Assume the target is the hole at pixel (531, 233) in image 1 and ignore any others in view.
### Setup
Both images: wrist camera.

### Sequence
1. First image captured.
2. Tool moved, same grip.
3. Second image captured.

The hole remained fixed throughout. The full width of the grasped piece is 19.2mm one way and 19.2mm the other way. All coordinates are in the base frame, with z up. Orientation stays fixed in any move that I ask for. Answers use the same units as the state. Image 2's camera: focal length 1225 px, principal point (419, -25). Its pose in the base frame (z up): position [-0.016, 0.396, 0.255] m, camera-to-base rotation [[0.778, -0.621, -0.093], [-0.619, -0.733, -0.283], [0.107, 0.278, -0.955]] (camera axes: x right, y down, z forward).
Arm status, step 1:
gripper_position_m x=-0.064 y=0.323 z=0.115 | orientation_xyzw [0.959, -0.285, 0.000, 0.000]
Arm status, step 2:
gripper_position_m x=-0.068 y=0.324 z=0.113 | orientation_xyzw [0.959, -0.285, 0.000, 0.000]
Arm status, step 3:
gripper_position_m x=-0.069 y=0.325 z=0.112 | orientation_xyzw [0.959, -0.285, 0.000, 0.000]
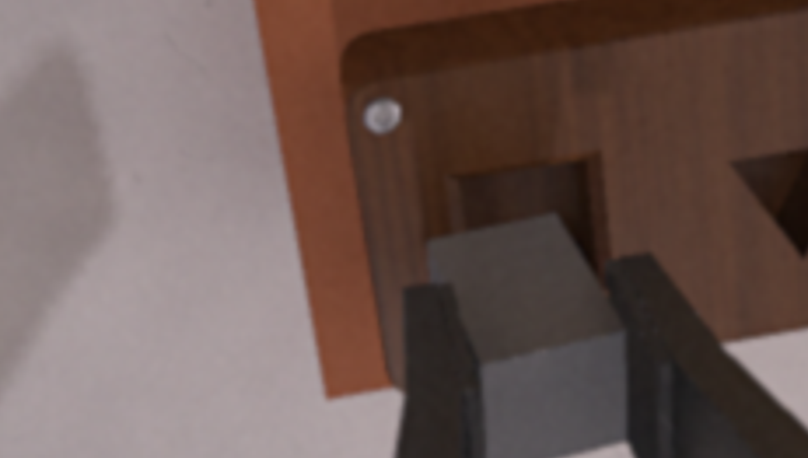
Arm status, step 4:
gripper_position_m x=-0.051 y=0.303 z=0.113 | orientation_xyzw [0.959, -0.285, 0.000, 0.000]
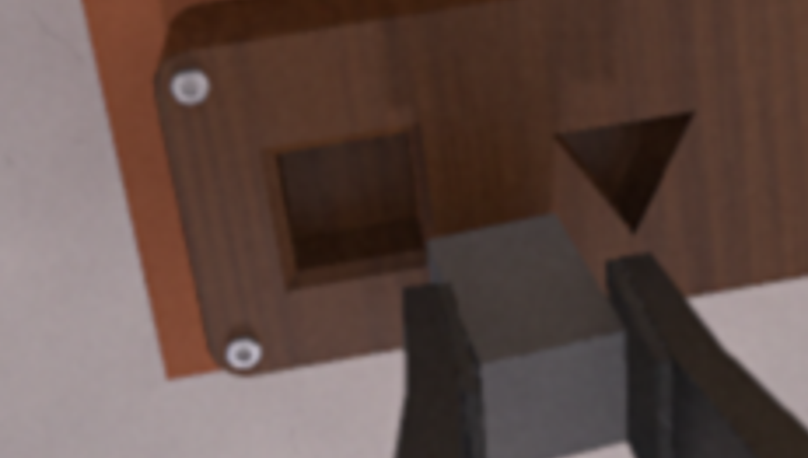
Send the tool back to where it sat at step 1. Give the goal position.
x=-0.064 y=0.323 z=0.115
